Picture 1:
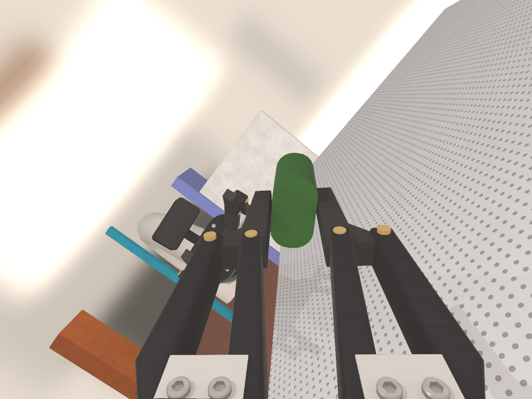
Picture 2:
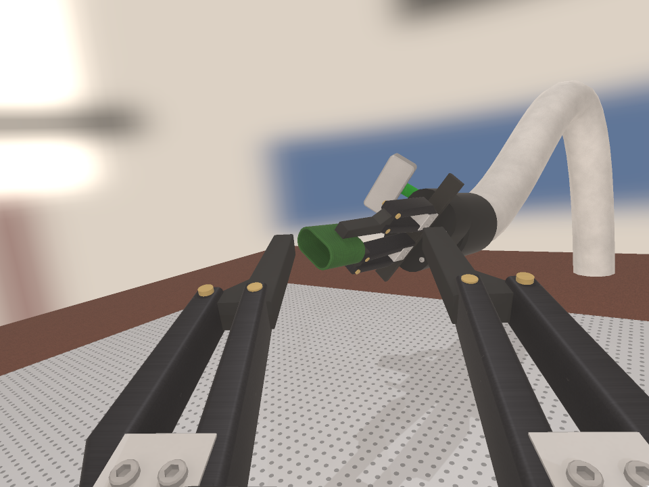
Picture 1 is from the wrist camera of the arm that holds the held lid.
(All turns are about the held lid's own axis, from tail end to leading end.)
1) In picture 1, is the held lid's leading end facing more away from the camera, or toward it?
away

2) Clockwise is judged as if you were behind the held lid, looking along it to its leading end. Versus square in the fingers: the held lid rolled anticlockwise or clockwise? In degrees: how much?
7 degrees clockwise

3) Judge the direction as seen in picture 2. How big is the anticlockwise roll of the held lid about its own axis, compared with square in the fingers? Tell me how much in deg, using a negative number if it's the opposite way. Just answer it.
7

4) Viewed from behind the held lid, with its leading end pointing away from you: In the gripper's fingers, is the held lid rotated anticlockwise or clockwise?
clockwise
